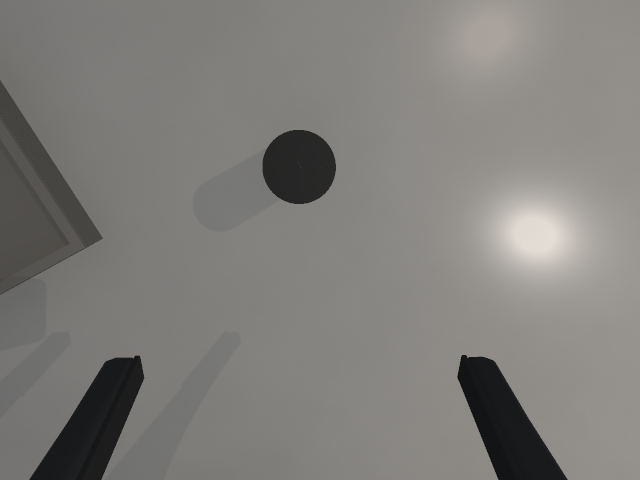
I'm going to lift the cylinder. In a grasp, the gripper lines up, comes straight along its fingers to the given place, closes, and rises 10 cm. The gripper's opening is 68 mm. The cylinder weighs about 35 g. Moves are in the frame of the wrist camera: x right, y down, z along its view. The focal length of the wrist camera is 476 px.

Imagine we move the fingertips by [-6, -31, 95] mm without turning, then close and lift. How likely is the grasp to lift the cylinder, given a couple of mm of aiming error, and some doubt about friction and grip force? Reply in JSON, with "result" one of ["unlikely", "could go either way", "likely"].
{"result": "unlikely"}

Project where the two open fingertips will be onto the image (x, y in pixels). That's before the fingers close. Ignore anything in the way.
[214, 228] and [379, 230]

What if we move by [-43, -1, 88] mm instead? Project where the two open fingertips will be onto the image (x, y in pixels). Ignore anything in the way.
[117, 305] and [289, 306]

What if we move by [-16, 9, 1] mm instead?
[69, 405] and [383, 404]
